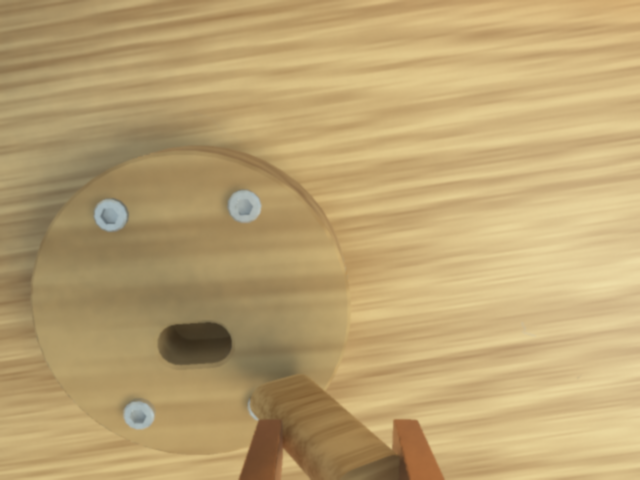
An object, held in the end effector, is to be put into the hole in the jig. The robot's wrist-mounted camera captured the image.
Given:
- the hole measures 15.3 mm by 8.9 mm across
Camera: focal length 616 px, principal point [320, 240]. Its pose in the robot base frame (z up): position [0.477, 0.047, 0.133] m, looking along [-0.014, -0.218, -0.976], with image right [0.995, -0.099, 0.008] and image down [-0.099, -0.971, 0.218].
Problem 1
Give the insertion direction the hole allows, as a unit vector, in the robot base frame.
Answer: [0.00, 0.00, -1.00]

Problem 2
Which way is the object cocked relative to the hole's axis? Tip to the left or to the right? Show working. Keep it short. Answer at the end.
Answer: Tip at [281, 395]
20 mm back along its center line: [335, 449]
If it were straight, that would be at [275, 452]
The difference has a component of 59.0 px to the right
At about 6.04 px/mm, that's 59.0 / 6.04 = 9.8 mm
Its tail end leans asin(9.8 / 20) = 29° that way, so its tip points to the left
So: left

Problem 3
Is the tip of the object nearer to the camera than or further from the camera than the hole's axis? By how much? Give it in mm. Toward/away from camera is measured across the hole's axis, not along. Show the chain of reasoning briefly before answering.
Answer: Tip at [281, 395], hole at [194, 345]
Gap along the axis ≈ 7.3 mm
Pushed straight in, it lands at [283, 378]
Its miss has a component of 8.6 px further from the camera
Scale that way ≈ 4.57 px/mm
Offset = 8.6 / 4.57 = 1.9 mm
So: further, 1.9 mm

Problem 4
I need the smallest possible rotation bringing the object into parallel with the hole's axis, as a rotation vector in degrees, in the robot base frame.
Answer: [-6, -29, 0]

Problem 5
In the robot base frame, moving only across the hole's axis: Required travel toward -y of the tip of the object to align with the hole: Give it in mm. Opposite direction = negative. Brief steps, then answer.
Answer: Move to the right ≈ -19.4 mm, along [0.92, -0.38, 0.00]
Move further from the camera ≈ -1.9 mm, along [-0.38, -0.92, 0.00]
y: -19.4 × -0.38 + -1.9 × -0.92 = 9.1 mm
So: -9.1

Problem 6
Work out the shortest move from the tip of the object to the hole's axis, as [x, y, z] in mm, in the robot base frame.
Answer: [-17.2, 9.1, 0.0]

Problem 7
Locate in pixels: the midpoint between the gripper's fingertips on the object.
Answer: [337, 435]

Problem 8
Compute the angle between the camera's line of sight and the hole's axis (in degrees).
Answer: 25°

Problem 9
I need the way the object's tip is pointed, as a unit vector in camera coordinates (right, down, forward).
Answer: [-0.50, -0.24, 0.83]

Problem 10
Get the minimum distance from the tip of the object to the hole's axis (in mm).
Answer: 19.5 mm
